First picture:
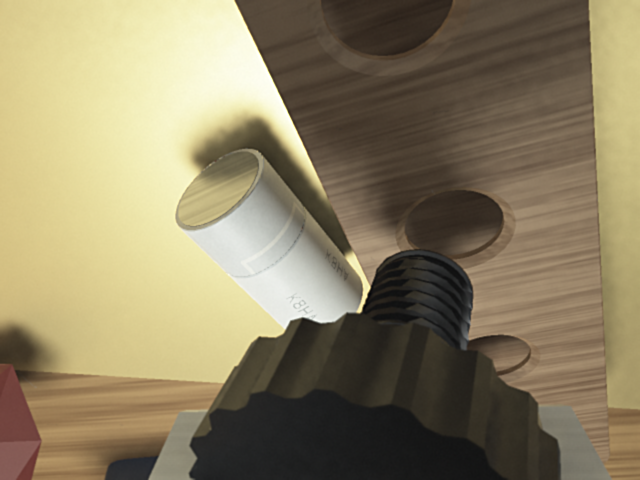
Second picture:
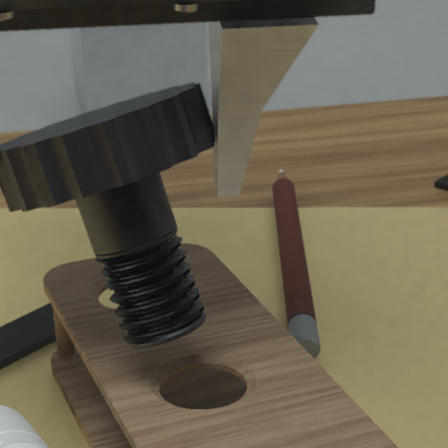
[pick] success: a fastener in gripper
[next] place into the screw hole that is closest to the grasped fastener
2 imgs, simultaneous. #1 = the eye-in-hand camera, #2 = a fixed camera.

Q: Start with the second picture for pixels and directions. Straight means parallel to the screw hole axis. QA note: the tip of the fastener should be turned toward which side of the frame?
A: Left

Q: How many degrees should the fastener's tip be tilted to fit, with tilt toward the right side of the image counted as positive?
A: -16°

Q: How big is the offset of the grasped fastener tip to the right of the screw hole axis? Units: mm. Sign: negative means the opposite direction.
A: -7.8

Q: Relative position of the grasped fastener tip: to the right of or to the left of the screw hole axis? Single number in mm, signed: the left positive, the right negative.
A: +7.8

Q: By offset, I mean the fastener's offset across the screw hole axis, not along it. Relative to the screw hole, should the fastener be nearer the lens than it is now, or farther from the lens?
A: Farther

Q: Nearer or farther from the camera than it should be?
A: nearer

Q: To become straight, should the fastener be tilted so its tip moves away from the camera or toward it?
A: It should be tilted so its tip moves away from the camera.

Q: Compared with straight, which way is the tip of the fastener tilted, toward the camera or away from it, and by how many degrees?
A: Toward the camera, 13°
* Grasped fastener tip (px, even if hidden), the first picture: (423, 288)
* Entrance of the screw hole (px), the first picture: (454, 231)
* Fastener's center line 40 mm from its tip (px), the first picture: (377, 457)
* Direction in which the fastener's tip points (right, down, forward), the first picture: [0.31, -0.52, 0.80]
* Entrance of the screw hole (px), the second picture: (202, 380)
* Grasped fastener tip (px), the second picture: (166, 331)
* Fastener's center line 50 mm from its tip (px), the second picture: (95, 119)
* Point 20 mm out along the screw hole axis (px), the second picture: (200, 304)
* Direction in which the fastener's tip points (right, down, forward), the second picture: [0.30, 0.93, 0.21]
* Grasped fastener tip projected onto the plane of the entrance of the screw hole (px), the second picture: (169, 385)
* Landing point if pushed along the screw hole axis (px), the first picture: (416, 236)

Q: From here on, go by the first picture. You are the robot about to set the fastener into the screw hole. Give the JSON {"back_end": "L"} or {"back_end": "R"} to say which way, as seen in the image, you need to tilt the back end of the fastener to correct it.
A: {"back_end": "R"}

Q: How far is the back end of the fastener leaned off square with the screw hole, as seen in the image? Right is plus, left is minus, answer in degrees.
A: -13°
